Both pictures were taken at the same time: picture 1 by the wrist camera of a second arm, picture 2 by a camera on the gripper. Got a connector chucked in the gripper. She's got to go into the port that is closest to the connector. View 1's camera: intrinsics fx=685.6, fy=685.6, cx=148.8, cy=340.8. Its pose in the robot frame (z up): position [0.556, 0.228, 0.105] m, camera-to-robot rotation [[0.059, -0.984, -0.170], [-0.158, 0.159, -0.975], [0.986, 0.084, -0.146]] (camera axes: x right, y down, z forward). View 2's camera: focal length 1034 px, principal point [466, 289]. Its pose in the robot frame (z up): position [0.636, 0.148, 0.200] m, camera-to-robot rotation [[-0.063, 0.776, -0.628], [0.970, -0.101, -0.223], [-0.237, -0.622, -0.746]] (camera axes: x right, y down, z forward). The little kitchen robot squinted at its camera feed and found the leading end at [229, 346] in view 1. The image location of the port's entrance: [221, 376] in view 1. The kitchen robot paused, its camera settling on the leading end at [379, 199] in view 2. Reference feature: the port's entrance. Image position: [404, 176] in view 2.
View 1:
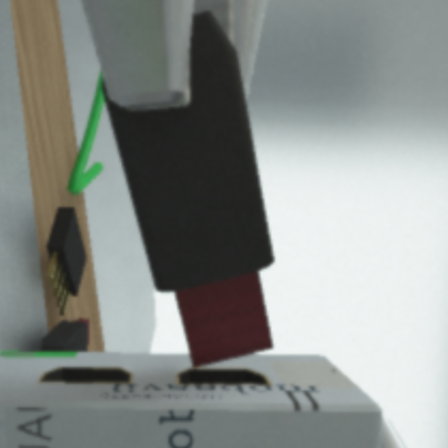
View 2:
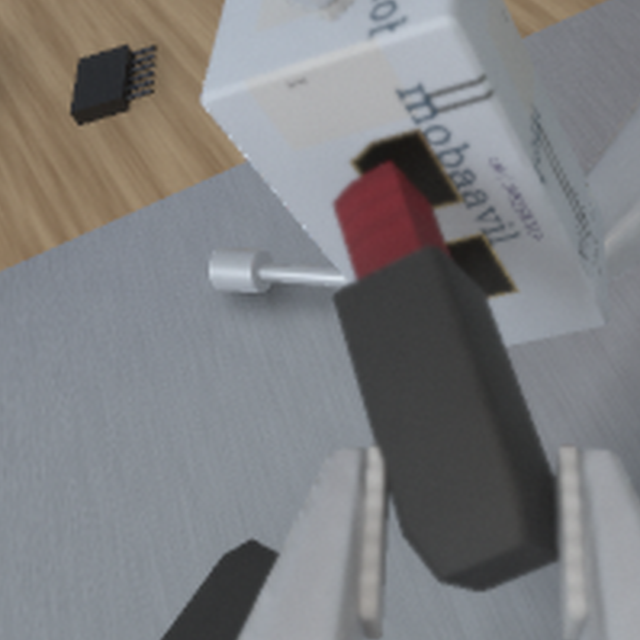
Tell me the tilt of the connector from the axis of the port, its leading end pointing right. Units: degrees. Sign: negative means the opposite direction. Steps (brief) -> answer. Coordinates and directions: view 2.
Leading end at [379, 199]
50 mm back along its center line: [491, 532]
If it were straight, that would be at [348, 530]
The difference has a component of 145.4 px right
At about 8.58 px/mm, that's 145.4 / 8.58 = 16.9 mm
Its rear end leans asin(16.9 / 50) = 20° that way, so its leading end points left
Answer: -20

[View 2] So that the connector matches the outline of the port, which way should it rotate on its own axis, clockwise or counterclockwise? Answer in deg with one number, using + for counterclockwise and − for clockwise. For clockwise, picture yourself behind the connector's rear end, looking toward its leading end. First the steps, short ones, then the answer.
Across its leading end, its midline runs from [348, 215] to [411, 183]
Matched to the port, that would run from [348, 215] to [412, 183]
So it's rolled about 1° counterclockwise
Answer: -1

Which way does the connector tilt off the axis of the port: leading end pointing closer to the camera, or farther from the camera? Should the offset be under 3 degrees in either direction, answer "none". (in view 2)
Closer
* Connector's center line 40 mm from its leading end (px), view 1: [179, 124]
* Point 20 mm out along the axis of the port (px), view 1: [224, 264]
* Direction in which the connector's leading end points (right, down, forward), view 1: [0.25, 0.87, 0.42]
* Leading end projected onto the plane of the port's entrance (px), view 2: [382, 174]
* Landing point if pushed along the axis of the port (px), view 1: [228, 372]

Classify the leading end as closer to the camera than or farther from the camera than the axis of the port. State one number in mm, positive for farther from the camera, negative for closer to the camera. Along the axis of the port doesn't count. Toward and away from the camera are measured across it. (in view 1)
2.9
